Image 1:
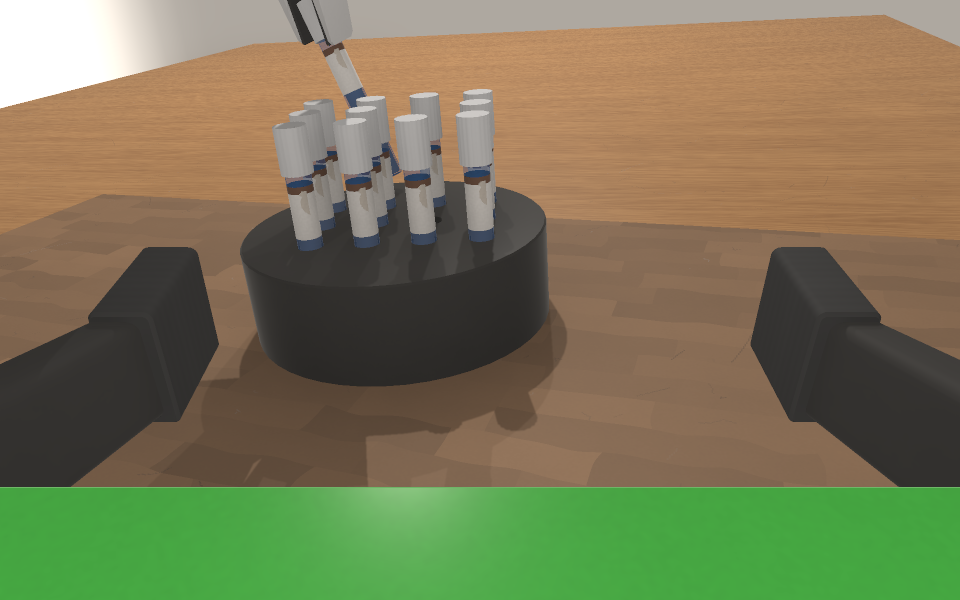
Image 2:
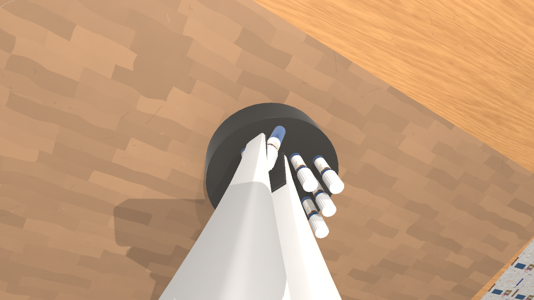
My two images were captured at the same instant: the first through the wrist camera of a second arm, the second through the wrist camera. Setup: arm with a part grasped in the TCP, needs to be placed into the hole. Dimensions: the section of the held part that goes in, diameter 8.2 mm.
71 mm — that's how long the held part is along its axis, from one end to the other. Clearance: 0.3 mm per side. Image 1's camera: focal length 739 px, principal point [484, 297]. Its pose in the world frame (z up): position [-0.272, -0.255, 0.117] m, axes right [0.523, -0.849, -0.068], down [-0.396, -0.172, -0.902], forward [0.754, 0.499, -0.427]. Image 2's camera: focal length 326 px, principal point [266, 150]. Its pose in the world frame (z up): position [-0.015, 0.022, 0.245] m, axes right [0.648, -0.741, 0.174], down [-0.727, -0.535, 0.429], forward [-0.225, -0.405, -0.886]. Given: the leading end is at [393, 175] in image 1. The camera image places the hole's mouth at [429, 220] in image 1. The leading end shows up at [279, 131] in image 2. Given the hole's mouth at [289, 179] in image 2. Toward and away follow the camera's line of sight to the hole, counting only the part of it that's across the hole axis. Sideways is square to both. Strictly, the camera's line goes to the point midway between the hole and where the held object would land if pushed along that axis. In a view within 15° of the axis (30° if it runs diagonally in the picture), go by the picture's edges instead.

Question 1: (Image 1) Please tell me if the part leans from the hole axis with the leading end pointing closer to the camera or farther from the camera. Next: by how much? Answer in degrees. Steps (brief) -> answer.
If it were straight, the part would be seen about 75° from end-on
It's seen about 85° from end-on
Its rear end leans 85 - 75 = 10° farther from the camera, so its leading end points closer to the camera
=> closer, 10°
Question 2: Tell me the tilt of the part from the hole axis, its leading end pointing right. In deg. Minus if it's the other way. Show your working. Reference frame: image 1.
Leading end at [393, 175]
50 mm back along its center line: [335, 53]
If it were straight, that would be at [376, 42]
The difference has a component of 43.4 px left
At about 2.71 px/mm, that's 43.4 / 2.71 = 16.0 mm
Its rear end leans asin(16.0 / 50) = 19° that way, so its leading end points right
=> 19
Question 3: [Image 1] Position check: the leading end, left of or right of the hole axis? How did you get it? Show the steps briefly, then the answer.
Leading end at [393, 175], hole at [429, 220]
Gap along the axis ≈ 5.5 mm
Pushed straight in, it lands at [394, 188]
Its miss has a component of 31.2 px left
Scale that way ≈ 2.69 px/mm
Offset = 31.2 / 2.69 = 11.6 mm
=> left
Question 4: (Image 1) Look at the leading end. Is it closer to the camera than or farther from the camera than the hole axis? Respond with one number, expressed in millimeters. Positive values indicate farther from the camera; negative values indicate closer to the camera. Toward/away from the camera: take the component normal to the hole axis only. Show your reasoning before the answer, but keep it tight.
Image 1: leading end at [393, 175], hole at [429, 220]
Image 2: leading end at [279, 131], hole at [289, 179]
Let g be the gap along the axis, d the offset away from image 1's camera, and s the offset to the right in image 1
s ≈ -11.6 mm
In image 1 it looks 19.1 mm out along the axis: 0.95 g + 0.32 d + 0.01 s = 19.1
In image 2 it looks -33.3 mm out along the axis: 0.56 g - 0.75 d + 0.35 s = -33.3
Solving: g = 5.7 mm, d = 43.2 mm
=> 43.2
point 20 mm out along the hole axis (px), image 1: [424, 164]
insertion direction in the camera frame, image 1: [0.07, 0.90, 0.43]
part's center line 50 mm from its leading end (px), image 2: [270, 150]
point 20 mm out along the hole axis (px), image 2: [296, 193]
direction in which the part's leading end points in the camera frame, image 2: [0.15, -0.27, 0.95]
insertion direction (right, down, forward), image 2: [-0.17, -0.43, 0.89]
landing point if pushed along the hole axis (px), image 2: [278, 128]
